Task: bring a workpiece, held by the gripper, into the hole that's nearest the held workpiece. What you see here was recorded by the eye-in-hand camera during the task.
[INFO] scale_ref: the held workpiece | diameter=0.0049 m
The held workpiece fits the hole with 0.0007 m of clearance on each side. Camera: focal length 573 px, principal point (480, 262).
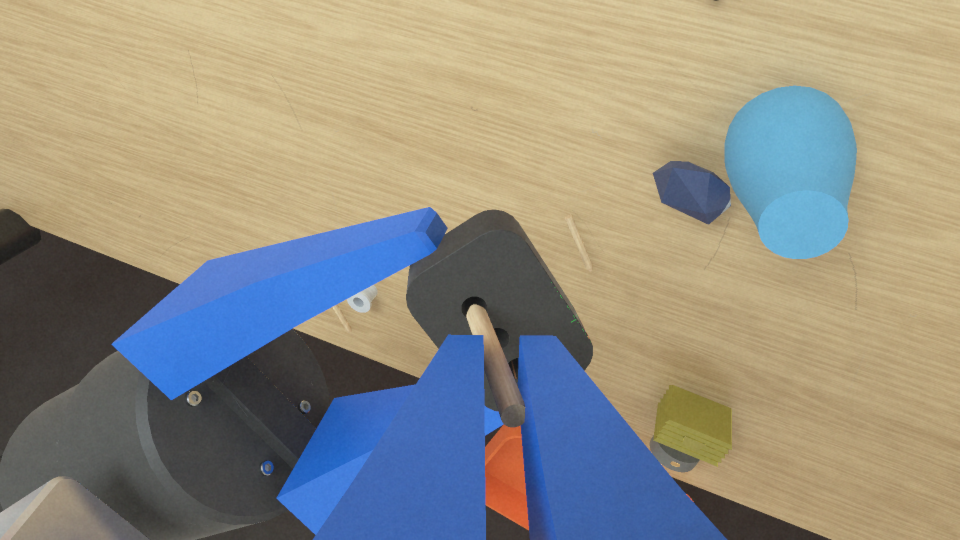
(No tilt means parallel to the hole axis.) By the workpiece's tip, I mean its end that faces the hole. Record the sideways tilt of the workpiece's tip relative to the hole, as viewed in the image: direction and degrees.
Left, 6°

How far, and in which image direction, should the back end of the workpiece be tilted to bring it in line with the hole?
6° to the left
